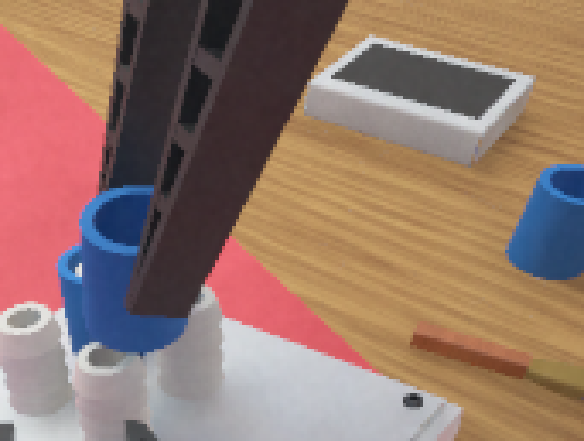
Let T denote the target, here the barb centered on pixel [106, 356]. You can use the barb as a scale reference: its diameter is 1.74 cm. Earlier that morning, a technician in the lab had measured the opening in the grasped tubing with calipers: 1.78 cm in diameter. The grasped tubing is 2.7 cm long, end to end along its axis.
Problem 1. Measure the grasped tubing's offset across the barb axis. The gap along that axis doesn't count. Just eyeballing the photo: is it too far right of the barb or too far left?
It's too far right.

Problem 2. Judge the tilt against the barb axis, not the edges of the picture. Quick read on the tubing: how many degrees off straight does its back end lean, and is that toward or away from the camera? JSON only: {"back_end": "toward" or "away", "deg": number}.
{"back_end": "toward", "deg": 9}

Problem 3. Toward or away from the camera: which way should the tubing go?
Toward the camera

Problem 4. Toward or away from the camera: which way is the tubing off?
Away from the camera

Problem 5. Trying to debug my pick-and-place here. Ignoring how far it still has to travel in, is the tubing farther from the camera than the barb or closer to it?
Farther

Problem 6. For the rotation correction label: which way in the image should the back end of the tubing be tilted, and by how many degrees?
Left, 5°

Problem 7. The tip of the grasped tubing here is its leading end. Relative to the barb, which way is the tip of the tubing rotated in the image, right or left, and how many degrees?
Left, 5 degrees

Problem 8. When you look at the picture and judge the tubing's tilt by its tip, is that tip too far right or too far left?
The tip is too far left.
